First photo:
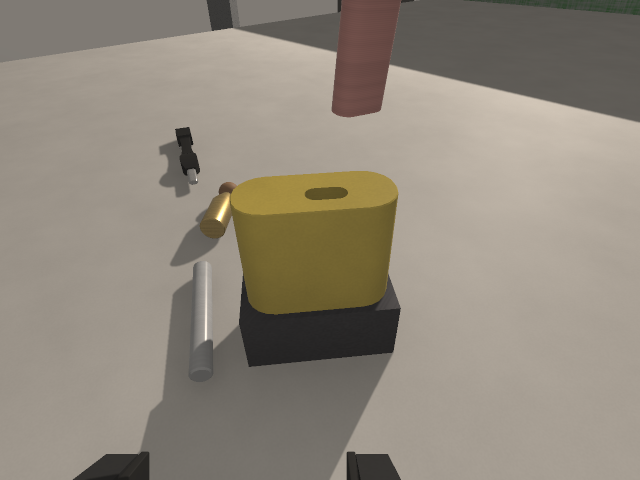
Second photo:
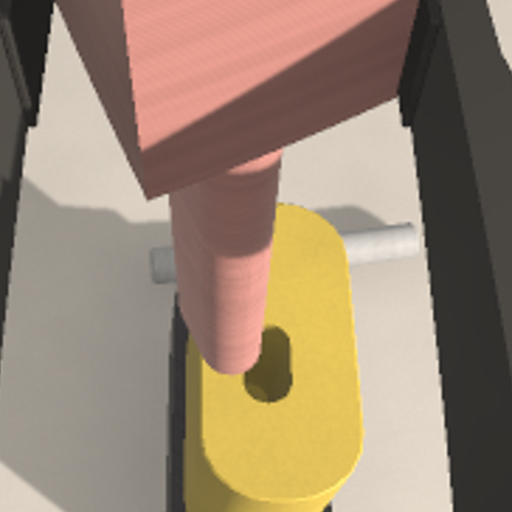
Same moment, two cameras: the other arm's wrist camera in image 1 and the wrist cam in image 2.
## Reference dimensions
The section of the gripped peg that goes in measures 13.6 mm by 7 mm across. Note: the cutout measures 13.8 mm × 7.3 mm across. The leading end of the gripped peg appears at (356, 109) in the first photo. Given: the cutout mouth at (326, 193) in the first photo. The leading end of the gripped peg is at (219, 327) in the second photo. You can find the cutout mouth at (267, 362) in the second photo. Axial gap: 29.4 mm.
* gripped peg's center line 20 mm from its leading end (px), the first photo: (369, 18)
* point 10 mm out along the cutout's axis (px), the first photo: (326, 164)
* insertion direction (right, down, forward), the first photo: [0.02, 0.79, 0.61]
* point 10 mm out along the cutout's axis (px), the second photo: (275, 338)
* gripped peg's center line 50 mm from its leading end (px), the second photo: (219, 136)
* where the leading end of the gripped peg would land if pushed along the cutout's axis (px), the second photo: (202, 400)
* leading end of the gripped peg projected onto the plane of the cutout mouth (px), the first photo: (352, 208)

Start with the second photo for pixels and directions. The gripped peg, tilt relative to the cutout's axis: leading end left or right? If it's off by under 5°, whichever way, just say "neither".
neither

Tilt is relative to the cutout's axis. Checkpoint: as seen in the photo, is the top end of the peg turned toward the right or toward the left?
left

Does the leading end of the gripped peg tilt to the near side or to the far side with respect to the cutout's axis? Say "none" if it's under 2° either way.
far side

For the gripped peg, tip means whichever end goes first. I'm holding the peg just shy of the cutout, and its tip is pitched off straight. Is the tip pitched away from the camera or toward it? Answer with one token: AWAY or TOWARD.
AWAY

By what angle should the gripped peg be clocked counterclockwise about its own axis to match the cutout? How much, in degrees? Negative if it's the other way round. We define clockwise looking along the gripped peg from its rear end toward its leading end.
-25

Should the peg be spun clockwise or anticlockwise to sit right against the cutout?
clockwise

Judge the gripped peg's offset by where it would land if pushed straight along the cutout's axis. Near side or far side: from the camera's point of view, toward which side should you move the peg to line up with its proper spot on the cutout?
Far side

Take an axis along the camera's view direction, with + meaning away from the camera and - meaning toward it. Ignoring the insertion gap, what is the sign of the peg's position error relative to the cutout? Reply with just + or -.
-

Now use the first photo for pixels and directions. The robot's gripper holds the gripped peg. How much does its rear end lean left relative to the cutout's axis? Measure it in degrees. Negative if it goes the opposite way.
-5

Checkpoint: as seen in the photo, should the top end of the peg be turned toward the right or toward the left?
left

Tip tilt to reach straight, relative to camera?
4° toward the camera.

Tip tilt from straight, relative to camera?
4° away from the camera.
